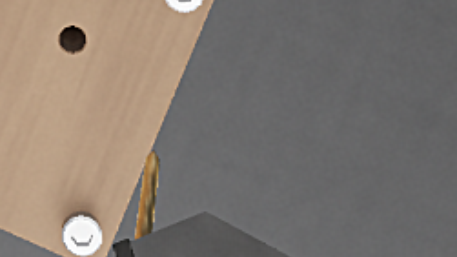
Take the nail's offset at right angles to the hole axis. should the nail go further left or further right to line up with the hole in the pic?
further left
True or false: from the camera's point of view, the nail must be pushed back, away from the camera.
False
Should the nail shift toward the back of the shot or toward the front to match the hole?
Toward the front
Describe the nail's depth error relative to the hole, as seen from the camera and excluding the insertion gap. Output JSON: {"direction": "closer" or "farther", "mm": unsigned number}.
{"direction": "farther", "mm": 4.9}
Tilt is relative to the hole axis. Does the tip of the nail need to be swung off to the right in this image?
No.
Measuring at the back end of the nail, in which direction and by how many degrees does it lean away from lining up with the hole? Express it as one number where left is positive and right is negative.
+9°
